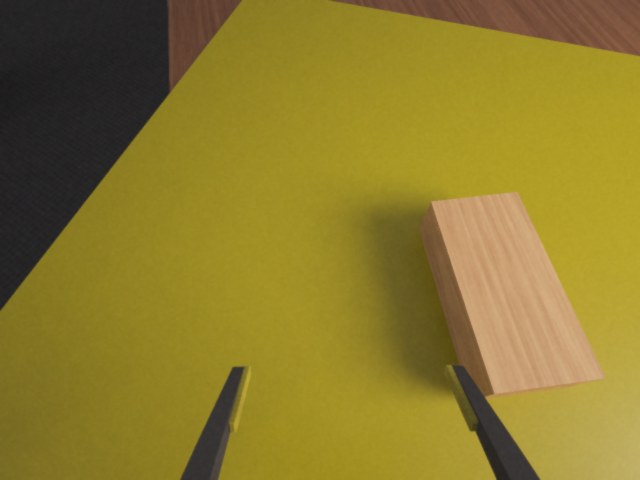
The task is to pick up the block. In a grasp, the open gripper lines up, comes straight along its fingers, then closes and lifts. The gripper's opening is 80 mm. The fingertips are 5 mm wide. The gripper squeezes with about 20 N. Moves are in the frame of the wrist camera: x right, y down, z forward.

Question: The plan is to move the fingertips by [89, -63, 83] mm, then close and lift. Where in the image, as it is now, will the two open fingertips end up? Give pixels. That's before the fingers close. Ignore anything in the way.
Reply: [413, 225] and [539, 224]

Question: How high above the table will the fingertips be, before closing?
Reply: 19 mm

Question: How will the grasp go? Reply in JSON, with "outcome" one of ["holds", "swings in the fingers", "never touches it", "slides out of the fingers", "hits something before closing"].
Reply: {"outcome": "holds"}

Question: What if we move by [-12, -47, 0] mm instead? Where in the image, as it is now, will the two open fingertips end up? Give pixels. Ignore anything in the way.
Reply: [221, 256] and [415, 255]

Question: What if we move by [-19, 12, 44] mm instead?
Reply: [231, 363] and [381, 362]

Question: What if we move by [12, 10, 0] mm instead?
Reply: [280, 394] and [474, 393]

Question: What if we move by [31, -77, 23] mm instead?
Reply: [324, 191] and [493, 190]

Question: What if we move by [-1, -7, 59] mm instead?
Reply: [267, 321] and [407, 320]

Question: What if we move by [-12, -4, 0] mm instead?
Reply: [222, 361] and [416, 360]

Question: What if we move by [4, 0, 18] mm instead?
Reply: [266, 356] and [439, 355]
